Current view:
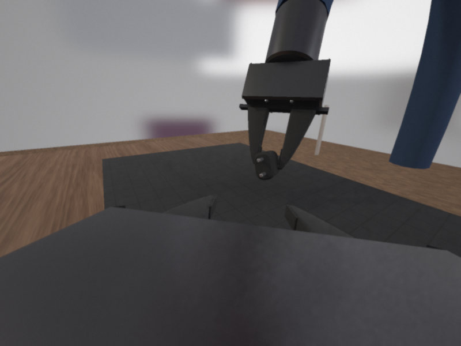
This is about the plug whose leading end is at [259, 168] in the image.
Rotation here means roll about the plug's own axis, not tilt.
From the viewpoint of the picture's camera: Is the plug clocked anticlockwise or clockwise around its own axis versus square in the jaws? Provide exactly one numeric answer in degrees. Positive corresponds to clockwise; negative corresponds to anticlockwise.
-18
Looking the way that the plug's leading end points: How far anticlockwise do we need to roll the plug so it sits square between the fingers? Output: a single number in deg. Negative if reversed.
18
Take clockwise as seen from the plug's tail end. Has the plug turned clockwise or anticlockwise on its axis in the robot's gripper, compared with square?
Clockwise
